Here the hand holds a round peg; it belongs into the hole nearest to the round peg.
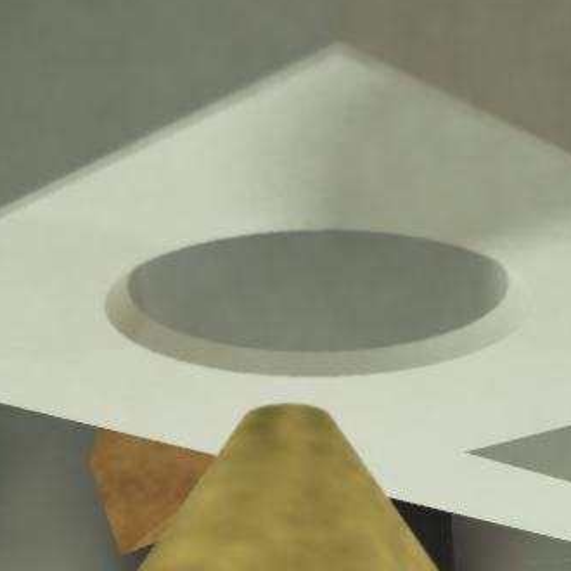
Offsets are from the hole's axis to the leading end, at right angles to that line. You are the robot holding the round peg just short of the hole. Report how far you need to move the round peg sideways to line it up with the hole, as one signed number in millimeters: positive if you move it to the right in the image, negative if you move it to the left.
+1.8 mm
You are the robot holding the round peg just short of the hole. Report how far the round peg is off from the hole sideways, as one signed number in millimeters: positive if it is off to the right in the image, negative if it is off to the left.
-1.8 mm
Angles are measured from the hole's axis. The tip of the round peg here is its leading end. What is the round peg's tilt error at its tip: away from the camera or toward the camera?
The tip is off by 3.9° away from the camera.
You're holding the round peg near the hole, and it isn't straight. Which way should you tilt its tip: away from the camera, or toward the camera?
toward
